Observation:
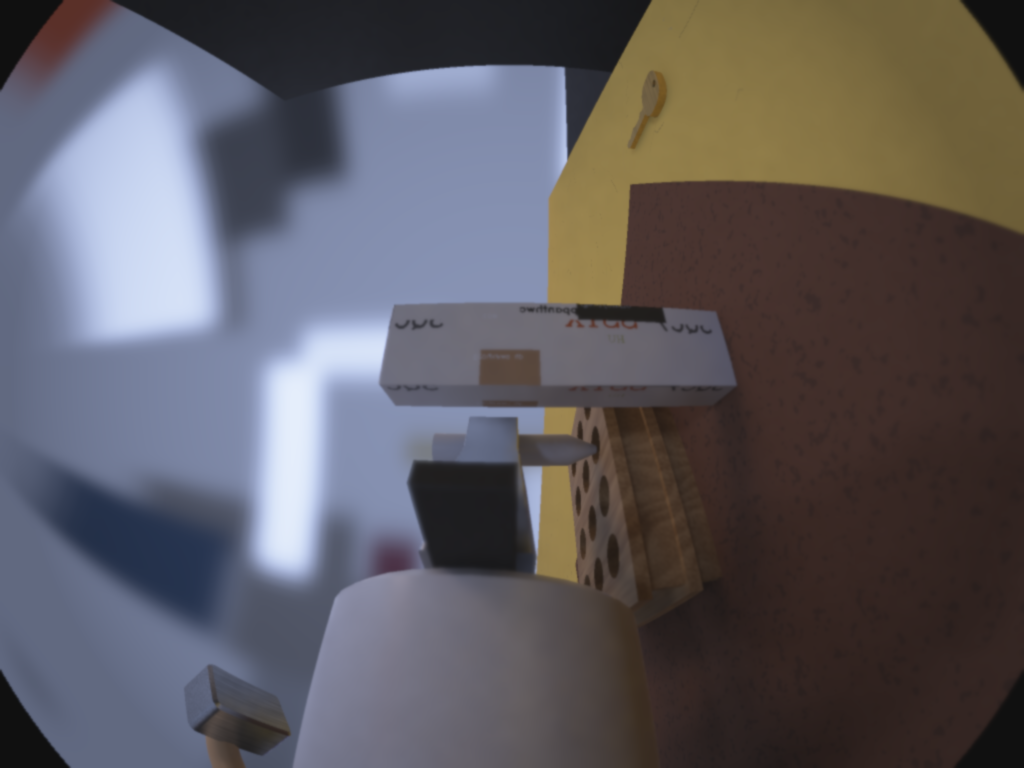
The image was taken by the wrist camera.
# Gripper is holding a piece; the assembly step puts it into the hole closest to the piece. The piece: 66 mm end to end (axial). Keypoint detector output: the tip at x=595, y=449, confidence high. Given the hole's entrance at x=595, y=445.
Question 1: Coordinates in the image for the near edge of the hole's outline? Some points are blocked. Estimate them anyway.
x=599, y=445

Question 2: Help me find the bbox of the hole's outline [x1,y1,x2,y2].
[591, 426, 599, 464]

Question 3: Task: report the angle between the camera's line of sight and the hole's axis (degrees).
76.9°

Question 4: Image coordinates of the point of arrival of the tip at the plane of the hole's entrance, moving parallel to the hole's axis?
x=596, y=449

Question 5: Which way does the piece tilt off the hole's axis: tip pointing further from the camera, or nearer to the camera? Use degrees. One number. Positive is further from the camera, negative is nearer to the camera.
0.2
